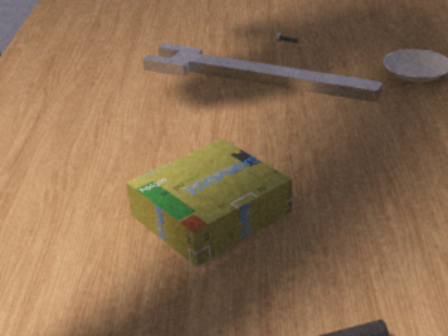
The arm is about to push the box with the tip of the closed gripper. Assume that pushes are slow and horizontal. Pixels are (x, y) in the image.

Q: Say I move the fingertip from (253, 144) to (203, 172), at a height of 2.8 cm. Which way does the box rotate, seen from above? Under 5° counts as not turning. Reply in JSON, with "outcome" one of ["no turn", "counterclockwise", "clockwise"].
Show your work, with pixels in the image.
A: In the image, it goes mostly left.
The center of mass is at (210, 197). Projected to the push's height, it's at (209, 187).
The push's line passes above the center of mass.
Pushing left, above the center of mass, turns it counterclockwise.
Answer: {"outcome": "counterclockwise"}
